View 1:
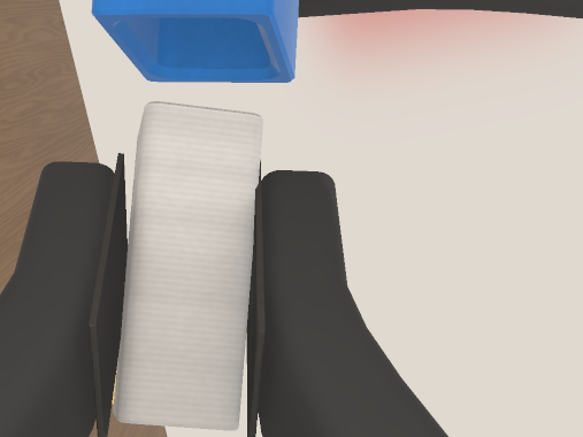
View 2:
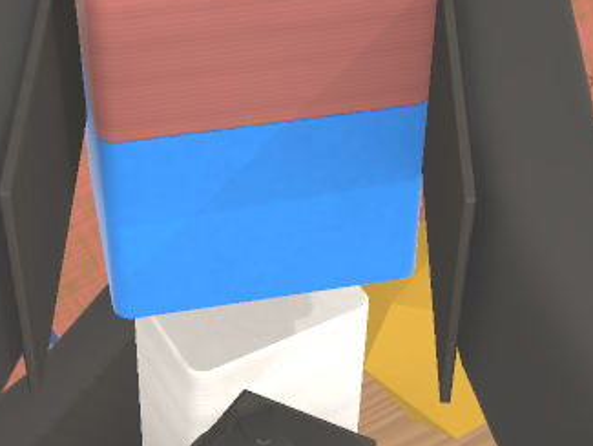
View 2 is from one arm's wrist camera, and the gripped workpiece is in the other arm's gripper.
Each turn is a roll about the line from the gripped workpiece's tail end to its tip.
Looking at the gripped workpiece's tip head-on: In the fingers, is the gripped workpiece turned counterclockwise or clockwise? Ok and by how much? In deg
7° counterclockwise

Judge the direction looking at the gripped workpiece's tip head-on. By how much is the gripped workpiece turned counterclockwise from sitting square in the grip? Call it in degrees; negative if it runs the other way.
7
